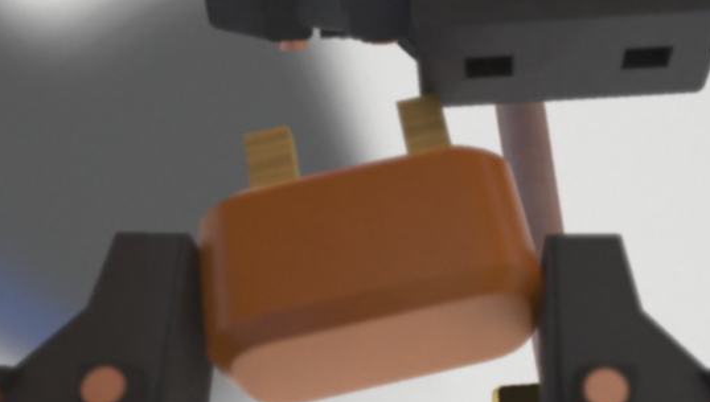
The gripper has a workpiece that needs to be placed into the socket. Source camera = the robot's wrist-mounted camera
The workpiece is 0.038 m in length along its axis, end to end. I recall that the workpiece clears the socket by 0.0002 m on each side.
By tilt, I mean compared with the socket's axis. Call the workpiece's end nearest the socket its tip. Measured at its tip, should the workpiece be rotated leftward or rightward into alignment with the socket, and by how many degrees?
Rightward, 8°

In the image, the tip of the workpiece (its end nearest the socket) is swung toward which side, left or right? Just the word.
left

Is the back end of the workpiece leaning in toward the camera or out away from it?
toward

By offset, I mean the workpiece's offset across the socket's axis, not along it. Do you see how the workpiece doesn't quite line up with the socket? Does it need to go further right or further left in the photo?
It needs to go further right.

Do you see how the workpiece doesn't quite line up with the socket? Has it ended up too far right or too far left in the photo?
It's ended up too far left.

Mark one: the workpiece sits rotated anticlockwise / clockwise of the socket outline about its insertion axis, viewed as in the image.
anticlockwise

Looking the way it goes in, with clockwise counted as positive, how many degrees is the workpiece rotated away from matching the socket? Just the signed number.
-4

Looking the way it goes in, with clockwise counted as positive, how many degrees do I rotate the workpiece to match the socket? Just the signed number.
+4

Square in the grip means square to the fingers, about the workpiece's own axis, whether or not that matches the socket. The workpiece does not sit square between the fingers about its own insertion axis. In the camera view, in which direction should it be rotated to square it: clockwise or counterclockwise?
Clockwise

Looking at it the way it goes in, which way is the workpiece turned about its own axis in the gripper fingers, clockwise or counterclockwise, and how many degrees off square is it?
4° counterclockwise

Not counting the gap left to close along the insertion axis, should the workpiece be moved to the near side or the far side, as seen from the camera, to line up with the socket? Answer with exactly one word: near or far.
near
